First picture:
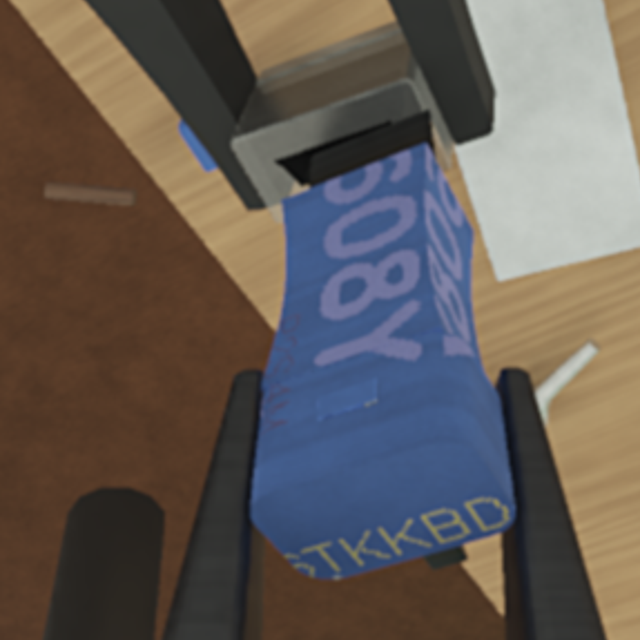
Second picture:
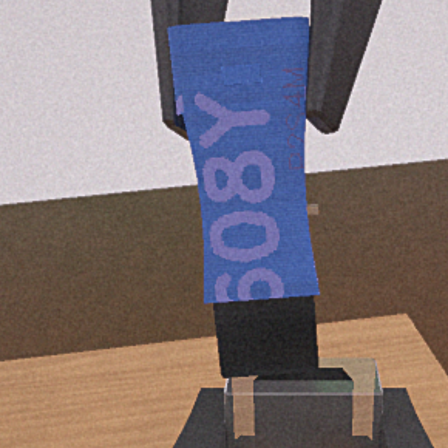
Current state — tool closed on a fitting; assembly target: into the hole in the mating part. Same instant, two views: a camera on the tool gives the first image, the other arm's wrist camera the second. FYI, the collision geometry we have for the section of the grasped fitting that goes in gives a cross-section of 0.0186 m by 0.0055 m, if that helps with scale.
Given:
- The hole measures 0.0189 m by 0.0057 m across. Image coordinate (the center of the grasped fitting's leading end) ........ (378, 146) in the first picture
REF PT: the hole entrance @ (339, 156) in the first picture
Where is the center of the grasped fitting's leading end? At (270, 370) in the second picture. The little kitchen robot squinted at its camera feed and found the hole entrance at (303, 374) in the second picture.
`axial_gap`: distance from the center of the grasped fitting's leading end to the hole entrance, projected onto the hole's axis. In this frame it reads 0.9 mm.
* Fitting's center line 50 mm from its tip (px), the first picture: (381, 416)
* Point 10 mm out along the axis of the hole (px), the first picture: (330, 194)
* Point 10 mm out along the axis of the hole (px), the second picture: (303, 326)
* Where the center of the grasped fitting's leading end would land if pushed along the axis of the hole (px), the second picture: (270, 374)
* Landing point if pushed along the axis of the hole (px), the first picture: (378, 143)

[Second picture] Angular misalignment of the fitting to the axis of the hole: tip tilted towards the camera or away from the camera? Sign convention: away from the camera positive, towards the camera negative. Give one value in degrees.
-6

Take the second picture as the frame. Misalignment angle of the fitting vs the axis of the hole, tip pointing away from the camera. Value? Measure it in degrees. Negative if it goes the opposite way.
-6

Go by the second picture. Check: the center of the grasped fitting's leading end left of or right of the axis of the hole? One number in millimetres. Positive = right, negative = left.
-6.3

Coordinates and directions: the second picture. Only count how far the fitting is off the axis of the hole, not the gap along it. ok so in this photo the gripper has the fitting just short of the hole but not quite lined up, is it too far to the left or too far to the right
too far to the left

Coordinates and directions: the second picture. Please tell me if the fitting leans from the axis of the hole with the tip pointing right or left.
Right

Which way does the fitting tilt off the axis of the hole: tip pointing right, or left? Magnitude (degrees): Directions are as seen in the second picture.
Right, 4 deg

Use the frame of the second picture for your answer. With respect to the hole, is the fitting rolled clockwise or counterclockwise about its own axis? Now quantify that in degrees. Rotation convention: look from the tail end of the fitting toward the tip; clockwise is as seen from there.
Counterclockwise, 1 deg

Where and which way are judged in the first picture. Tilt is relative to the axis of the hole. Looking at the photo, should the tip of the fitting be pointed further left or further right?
It should be pointed further right.

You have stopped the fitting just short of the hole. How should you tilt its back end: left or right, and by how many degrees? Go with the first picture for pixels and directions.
Left, 7°
